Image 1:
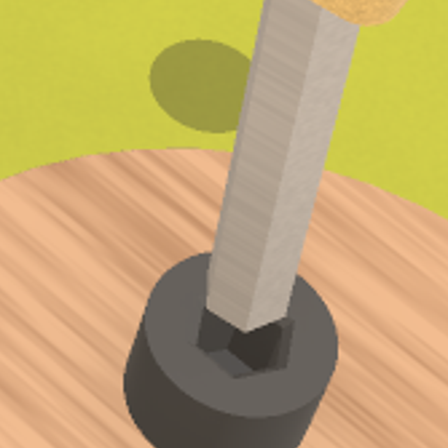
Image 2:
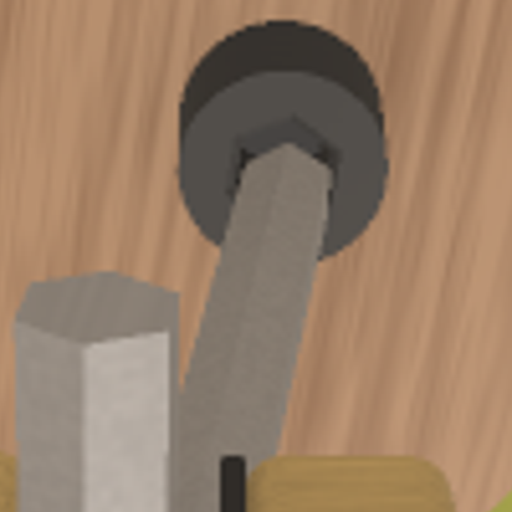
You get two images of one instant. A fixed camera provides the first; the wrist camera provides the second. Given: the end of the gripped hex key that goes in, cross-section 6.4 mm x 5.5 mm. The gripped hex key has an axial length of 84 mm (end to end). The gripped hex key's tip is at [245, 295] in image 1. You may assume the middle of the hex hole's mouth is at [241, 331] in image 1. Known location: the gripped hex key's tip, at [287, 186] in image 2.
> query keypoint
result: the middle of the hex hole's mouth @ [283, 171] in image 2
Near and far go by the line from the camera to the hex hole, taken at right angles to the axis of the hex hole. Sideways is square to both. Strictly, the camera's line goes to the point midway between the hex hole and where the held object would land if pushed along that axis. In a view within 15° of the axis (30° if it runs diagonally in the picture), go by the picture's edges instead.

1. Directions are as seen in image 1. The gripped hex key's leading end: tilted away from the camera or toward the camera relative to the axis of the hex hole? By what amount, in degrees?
away, 6 degrees

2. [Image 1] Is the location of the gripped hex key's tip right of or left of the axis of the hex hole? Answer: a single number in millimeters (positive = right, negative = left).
-1

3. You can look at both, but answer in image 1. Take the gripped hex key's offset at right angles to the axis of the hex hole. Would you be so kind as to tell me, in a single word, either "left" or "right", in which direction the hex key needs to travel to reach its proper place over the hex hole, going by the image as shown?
right

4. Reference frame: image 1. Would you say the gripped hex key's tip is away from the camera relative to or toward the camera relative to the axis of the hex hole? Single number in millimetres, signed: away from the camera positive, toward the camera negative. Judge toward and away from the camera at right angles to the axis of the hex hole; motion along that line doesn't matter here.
0

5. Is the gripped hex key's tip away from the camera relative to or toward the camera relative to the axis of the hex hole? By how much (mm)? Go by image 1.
0 mm

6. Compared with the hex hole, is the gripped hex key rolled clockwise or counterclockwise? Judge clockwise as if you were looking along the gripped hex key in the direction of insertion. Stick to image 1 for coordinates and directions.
counterclockwise

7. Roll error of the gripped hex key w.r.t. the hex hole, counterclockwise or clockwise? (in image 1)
counterclockwise
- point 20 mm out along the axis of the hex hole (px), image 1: [305, 171]
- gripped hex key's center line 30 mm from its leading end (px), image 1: [300, 61]
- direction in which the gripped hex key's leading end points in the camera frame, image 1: [0.02, 0.60, 0.80]
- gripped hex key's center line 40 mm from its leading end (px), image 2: [216, 473]
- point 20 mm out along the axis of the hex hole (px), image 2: [289, 312]
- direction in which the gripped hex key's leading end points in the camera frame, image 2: [0.12, -0.57, 0.81]
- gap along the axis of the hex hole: 4 mm
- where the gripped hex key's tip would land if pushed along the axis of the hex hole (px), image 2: [286, 161]
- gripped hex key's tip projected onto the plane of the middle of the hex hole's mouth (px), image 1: [234, 324]

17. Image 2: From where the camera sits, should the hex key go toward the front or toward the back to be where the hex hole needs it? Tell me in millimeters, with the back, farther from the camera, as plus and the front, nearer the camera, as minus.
+1 mm

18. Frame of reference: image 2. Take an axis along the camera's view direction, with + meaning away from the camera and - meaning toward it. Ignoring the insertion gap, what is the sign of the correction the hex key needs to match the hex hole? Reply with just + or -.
+
